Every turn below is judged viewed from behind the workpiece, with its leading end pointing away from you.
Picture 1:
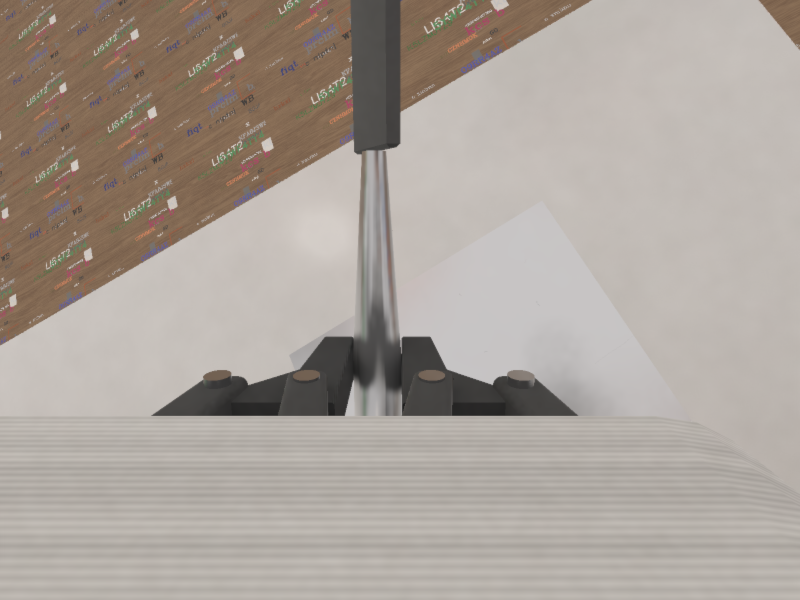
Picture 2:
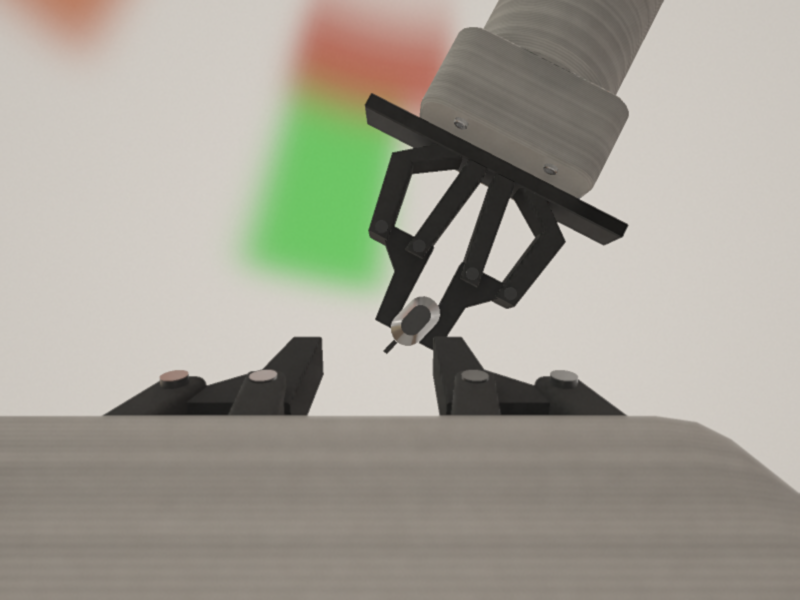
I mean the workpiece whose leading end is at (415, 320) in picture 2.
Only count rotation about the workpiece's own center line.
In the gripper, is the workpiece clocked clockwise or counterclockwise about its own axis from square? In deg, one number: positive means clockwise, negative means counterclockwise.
-16
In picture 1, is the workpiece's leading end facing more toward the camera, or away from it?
Away
